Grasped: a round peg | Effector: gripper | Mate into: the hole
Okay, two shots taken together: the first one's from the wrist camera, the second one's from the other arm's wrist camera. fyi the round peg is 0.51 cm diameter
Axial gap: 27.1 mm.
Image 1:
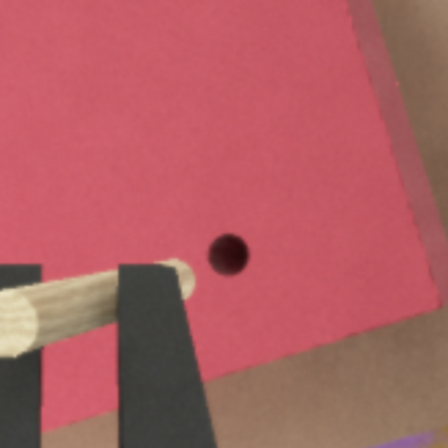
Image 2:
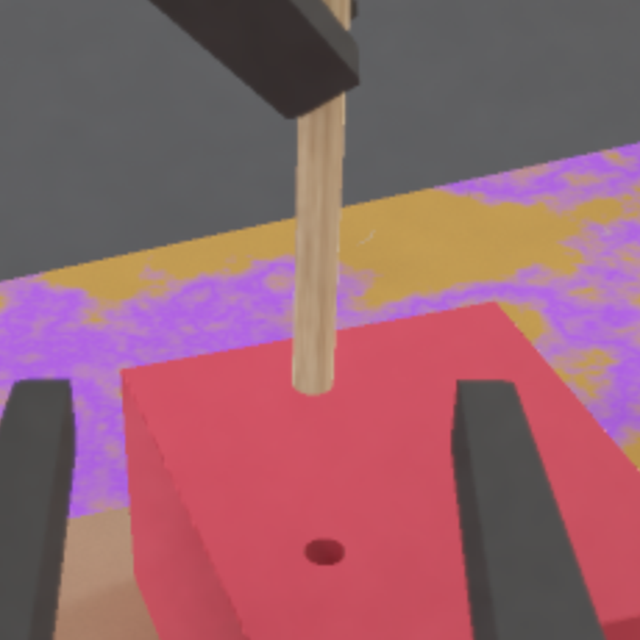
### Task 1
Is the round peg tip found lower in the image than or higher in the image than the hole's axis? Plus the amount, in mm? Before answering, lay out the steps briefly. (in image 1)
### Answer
Tip at [173, 281], hole at [228, 255]
Gap along the axis ≈ 27.1 mm
Pushed straight in, it lands at [218, 271]
Its miss has a component of 16.3 px down in the image
Scale that way ≈ 7.47 px/mm
Offset = 16.3 / 7.47 = 2.2 mm
Answer: 2.2 mm lower
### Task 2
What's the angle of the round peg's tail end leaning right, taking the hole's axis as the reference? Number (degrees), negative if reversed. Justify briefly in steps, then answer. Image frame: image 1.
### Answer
Tip at [173, 281]
50 mm back along its center line: [72, 306]
If it were straight, that would be at [51, 309]
The difference has a component of 21.3 px right
At about 10.61 px/mm, that's 21.3 / 10.61 = 2.0 mm
Its tail end leans asin(2.0 / 50) = 2° that way, so its tip points left
Answer: 2
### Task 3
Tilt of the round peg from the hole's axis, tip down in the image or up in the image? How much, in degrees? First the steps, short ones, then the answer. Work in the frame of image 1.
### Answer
Tip at [173, 281]
50 mm back along its center line: [72, 306]
If it were straight, that would be at [51, 309]
The difference has a component of 3.0 px up in the image
At about 11.07 px/mm, that's 3.0 / 11.07 = 0.3 mm
Its tail end leans asin(0.3 / 50) = 0° that way
Answer: 0 degrees
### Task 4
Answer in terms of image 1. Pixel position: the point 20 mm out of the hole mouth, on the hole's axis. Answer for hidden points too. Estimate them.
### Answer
[197, 260]
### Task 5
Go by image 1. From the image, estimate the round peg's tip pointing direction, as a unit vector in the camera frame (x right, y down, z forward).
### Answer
[0.25, -0.13, 0.96]
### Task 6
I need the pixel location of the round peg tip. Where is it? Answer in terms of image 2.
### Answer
[312, 382]
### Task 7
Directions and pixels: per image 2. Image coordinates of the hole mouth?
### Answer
[324, 551]
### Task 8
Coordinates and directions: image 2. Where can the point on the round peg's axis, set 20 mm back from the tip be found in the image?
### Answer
[317, 246]
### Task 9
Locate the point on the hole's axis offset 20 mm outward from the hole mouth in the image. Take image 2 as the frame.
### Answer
[328, 434]
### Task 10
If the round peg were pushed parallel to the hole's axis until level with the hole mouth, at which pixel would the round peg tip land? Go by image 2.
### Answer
[308, 545]
